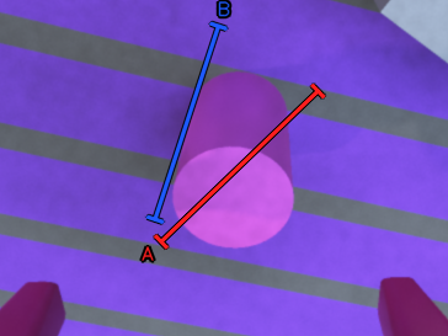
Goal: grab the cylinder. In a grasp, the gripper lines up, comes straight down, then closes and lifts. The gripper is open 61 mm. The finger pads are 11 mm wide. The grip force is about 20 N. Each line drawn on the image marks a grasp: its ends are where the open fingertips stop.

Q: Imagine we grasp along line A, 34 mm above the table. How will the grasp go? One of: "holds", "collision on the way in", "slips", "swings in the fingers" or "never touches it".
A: holds
